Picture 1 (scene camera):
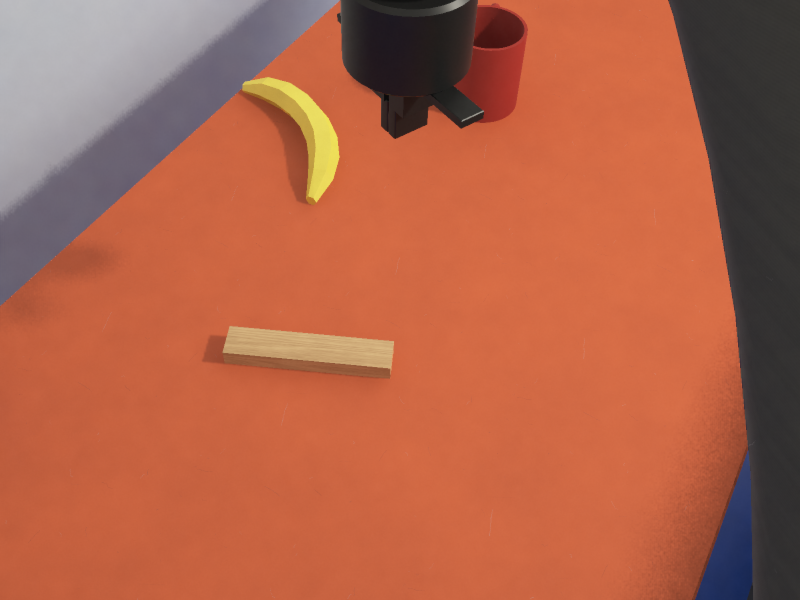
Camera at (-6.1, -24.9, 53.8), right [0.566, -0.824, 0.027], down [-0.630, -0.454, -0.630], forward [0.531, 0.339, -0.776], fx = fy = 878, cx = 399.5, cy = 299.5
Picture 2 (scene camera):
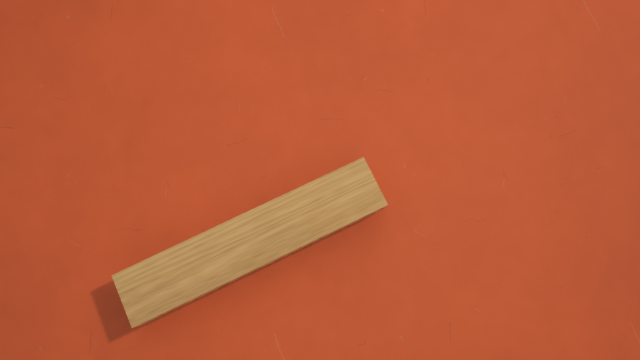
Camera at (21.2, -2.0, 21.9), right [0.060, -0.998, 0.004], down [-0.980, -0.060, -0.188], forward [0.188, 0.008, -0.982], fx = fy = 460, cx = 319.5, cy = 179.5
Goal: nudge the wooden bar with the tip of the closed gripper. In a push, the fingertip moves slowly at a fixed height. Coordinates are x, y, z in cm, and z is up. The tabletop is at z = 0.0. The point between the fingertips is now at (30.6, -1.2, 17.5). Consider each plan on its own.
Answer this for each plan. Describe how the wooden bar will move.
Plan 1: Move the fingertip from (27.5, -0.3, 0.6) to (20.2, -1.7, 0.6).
It slides, and turns clockwise by about 50° (seen from above).
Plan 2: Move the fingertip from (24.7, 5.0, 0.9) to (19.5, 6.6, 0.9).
It slides, and turns counterclockwise by about 15° (seen from above).
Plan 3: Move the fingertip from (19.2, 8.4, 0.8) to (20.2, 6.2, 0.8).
It slides along with almost no turn.
